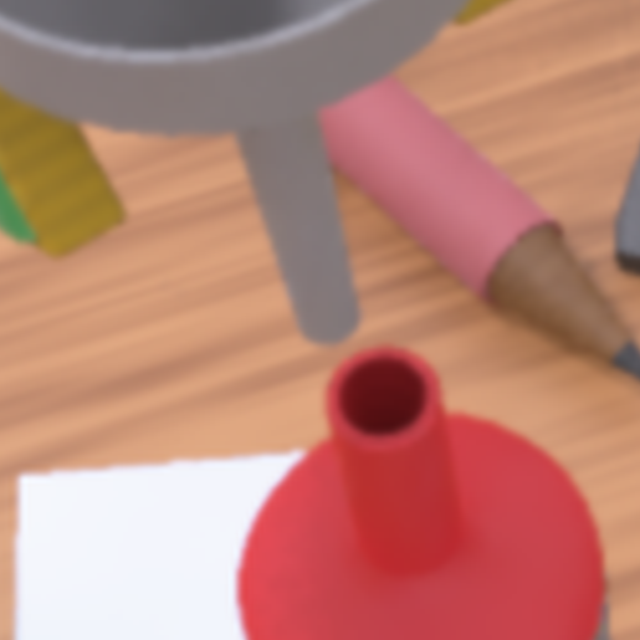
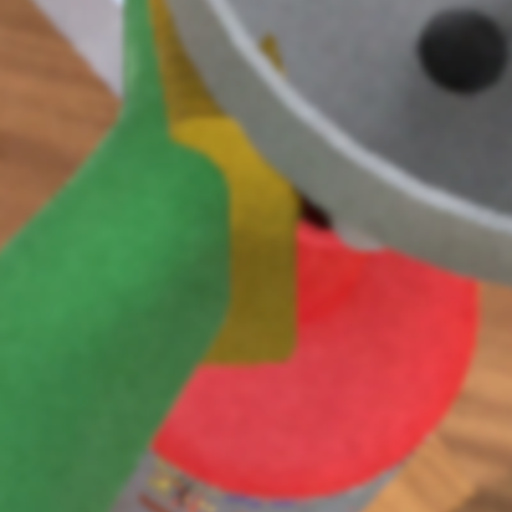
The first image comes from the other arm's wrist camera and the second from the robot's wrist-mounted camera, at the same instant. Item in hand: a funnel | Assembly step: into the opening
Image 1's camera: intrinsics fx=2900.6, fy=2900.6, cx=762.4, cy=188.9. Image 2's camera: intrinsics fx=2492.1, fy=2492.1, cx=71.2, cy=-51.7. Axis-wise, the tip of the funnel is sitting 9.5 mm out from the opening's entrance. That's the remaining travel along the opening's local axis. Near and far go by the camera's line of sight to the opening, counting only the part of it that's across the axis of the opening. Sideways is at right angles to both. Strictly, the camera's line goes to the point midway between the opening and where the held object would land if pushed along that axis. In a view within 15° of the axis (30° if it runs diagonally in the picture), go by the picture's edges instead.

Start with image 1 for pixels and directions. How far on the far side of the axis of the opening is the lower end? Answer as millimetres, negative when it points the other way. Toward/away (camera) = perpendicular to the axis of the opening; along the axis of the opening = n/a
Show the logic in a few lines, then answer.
Image 1: lower end at (328, 317), opening at (382, 396)
Image 2: lower end at (367, 215), opening at (331, 181)
Let g be the gap along the axis, d the offset away from image 1's camera, and s the offset to the right in image 1
s ≈ -3.5 mm
In image 1 it looks 8.6 mm out along the axis: 0.47 g + 0.88 d + 0.01 s = 8.6
In image 2 it looks -1.4 mm out along the axis: 0.3 g - 0.95 d - 0.08 s = -1.4
Solving: g = 9.5 mm, d = 4.8 mm
=> 4.8
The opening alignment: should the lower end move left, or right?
right
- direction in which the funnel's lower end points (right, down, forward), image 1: [0.00, 0.51, 0.86]
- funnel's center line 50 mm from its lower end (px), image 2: (482, 16)
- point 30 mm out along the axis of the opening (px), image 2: (378, 75)
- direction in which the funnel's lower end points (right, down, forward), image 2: [-0.04, 0.36, 0.93]
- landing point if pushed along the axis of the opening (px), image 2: (352, 243)
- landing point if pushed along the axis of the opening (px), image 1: (339, 363)
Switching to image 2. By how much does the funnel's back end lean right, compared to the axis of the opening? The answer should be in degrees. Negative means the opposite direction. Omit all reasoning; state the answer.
1
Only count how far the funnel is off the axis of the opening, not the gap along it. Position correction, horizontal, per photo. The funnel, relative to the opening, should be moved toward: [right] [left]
Left
